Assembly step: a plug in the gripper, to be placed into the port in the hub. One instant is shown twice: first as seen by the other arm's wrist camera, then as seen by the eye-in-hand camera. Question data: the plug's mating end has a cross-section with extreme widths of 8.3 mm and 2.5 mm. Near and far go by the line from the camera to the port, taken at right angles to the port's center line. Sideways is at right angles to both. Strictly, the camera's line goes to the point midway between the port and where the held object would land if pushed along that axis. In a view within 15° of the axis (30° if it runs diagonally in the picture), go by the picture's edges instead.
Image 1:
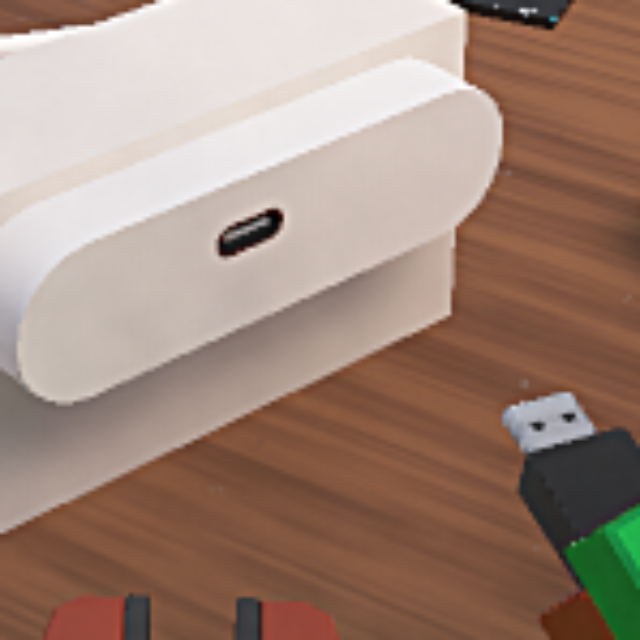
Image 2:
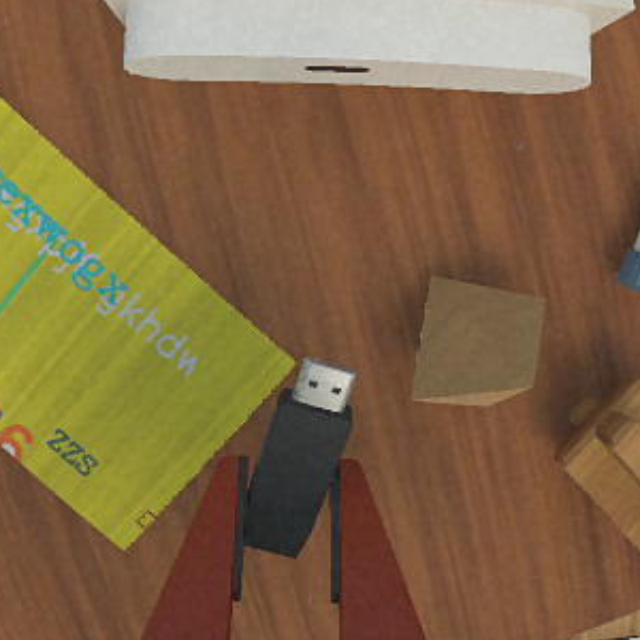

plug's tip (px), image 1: (535, 405)
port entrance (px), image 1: (250, 232)
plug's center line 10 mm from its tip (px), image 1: (584, 479)
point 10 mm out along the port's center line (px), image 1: (308, 269)
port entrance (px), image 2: (337, 69)
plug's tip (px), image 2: (331, 364)
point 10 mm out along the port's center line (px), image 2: (335, 134)
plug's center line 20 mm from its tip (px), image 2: (293, 472)
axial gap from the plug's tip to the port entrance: 45 mm
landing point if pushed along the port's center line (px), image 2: (338, 68)
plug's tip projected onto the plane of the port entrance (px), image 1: (250, 227)
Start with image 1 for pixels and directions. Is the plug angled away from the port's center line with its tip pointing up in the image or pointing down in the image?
up
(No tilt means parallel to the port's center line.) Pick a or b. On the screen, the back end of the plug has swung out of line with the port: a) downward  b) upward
a
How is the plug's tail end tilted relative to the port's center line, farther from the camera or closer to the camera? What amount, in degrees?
1° closer
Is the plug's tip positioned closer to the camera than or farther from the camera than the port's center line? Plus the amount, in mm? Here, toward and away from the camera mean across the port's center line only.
0 mm
